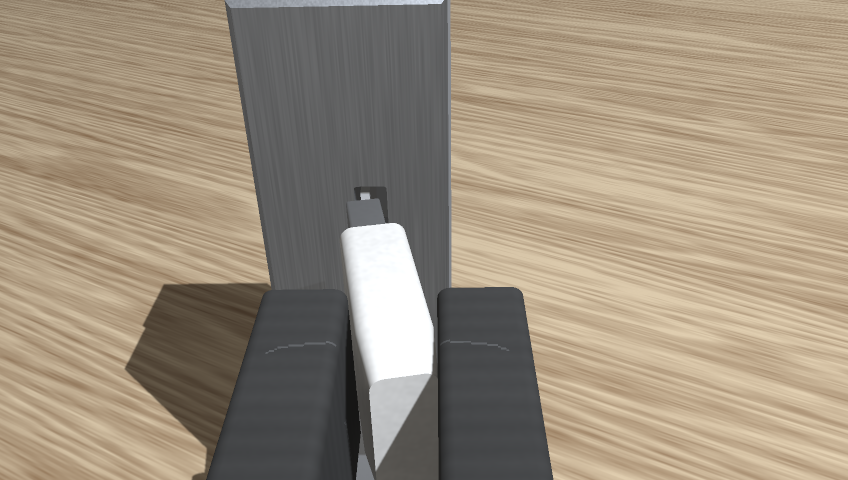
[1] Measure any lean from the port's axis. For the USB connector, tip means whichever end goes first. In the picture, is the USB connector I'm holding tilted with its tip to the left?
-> Yes
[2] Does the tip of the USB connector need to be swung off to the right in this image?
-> Yes.
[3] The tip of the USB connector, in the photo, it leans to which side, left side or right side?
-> left
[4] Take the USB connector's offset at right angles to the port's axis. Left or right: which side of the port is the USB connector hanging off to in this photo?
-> left
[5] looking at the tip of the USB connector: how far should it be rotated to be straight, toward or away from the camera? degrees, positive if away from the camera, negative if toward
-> -2°
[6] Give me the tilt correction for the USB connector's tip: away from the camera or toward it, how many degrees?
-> Toward the camera, 2°
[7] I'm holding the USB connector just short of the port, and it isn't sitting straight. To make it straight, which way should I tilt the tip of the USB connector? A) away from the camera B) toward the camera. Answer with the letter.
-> B
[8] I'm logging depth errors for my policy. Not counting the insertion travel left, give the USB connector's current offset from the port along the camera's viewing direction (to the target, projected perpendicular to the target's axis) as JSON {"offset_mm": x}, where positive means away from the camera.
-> {"offset_mm": -3.7}
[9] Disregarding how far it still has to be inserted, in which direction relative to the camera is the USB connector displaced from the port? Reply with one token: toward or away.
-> toward
